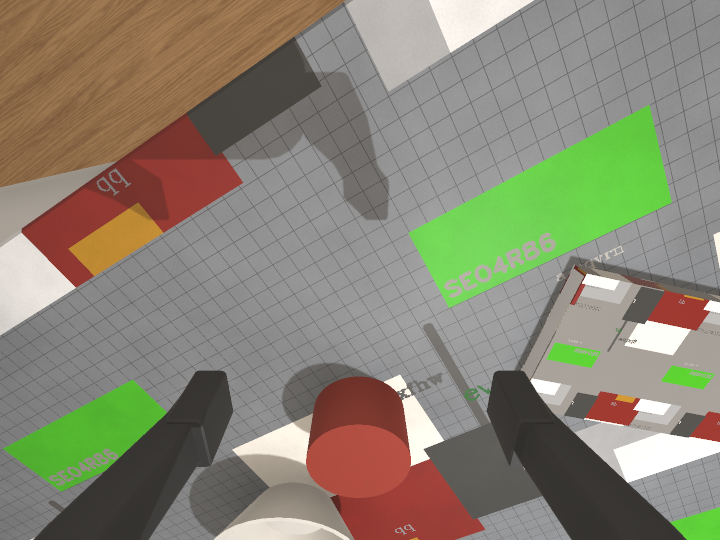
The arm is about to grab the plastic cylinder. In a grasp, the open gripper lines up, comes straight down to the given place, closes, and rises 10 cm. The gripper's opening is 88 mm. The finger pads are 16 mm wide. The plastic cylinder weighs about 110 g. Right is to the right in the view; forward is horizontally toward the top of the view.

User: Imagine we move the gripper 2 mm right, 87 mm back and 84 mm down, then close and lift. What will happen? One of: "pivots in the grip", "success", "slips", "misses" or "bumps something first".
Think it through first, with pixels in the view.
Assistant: Open fingertips: [294, 403] and [430, 403]
Their height above the table: 11 mm
Way in: clear.
The fingers overlap it by 29 mm from their tips.
Width at the pads: 58 mm
Once gripped, the pads press on it about 20° from head-on.
Weight: about 110 g
Center of mass: [358, 435], 18 mm horizontally from the middle of where it's gripped
The pads can hold that.
Answer: success
